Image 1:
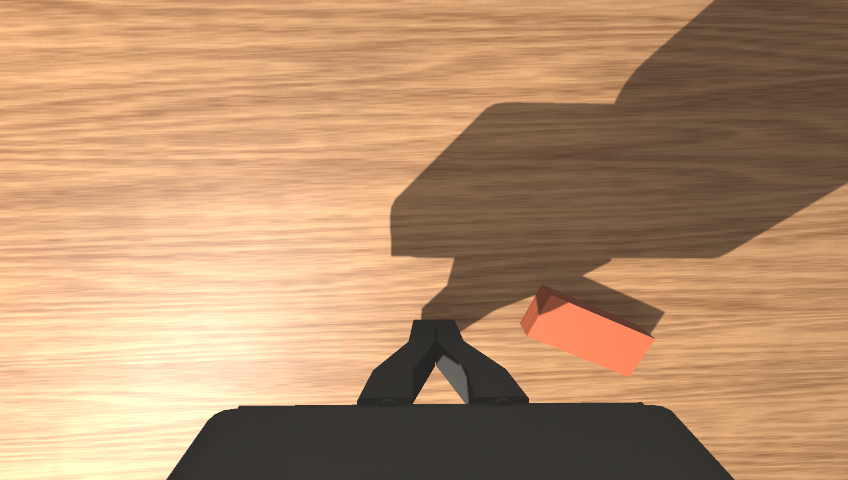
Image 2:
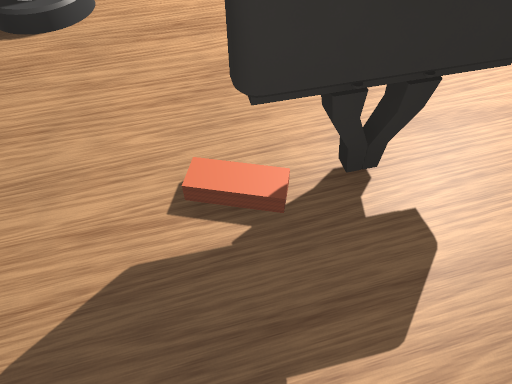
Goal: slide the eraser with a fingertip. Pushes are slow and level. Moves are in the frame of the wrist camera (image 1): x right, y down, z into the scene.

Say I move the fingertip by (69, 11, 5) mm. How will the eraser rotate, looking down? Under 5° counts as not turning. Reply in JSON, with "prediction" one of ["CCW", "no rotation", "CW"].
{"prediction": "no rotation"}
